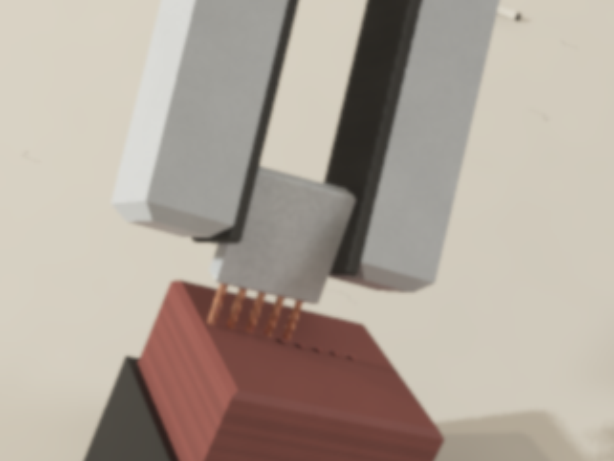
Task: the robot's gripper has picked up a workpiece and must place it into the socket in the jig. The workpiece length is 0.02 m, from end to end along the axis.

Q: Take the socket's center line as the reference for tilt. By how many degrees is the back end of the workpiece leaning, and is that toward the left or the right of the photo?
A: 4°, toward the left.
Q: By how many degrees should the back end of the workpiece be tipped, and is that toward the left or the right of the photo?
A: 4°, toward the right.
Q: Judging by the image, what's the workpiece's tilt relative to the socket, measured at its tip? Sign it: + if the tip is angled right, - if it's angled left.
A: 4°
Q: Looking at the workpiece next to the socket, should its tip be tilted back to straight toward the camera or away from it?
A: Its tip should be tilted back away from the camera.
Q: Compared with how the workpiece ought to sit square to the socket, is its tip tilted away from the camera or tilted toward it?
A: Toward it
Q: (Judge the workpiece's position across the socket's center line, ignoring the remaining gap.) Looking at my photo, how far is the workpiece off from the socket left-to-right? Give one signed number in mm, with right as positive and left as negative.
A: -9 mm
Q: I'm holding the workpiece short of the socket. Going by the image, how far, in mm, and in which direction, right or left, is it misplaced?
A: 9 mm, left
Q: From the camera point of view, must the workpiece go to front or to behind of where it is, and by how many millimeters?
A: To behind, 4 mm
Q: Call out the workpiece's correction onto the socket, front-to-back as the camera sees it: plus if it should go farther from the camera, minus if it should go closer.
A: +4 mm
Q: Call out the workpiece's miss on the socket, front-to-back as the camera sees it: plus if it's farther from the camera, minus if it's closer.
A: -4 mm
